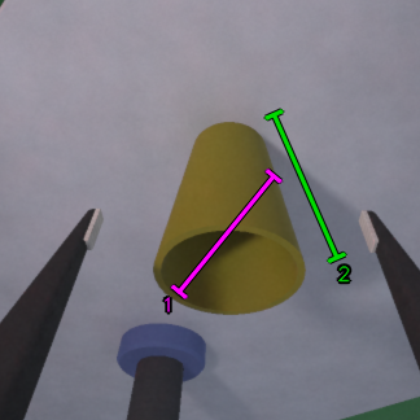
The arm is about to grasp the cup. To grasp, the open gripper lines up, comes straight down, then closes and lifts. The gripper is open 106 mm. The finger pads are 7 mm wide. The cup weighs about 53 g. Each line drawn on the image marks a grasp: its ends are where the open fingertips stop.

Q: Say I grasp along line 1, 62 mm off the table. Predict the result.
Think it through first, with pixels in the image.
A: Open fingertips: [179, 291] and [273, 176]
Way in: clear.
The fingers overlap it by 25 mm from their tips.
Width at the pads: 65 mm
Once gripped, the pads press on it head-on.
Weight: about 53 g
Center of mass: [229, 199], 2 mm horizontally from the middle of where it's gripped
The pads can hold that.
Answer: It's held firmly, and lifts cleanly.
